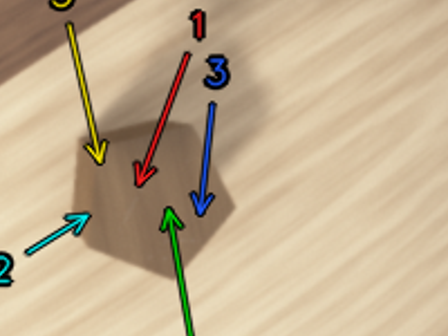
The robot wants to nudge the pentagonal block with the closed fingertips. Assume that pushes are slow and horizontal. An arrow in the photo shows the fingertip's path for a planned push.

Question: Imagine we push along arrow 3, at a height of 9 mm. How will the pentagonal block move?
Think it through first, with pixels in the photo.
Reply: The push goes from (212, 104) to (200, 213).
In the photo, it goes mostly down.
The center of mass is at (143, 192). Projected to the push's height, it's at (137, 188).
The push's line passes right of the center of mass.
Pushing down, right of the center of mass, turns it clockwise.
Answer: It slides, and turns clockwise by about 30° (seen from above).
